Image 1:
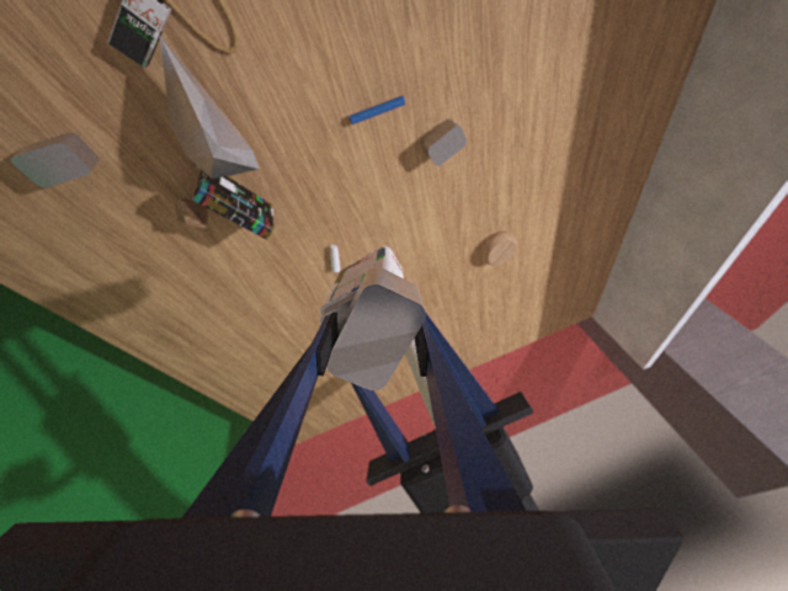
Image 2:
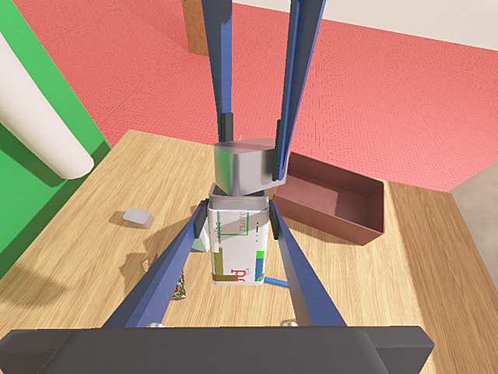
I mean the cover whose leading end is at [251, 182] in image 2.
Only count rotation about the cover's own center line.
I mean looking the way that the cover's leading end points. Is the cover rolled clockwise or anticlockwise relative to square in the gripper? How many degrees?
clockwise, 26°
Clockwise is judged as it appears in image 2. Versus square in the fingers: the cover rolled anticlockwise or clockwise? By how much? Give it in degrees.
clockwise, 26°
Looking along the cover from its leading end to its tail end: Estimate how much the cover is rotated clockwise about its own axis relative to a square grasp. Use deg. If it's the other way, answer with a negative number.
-26
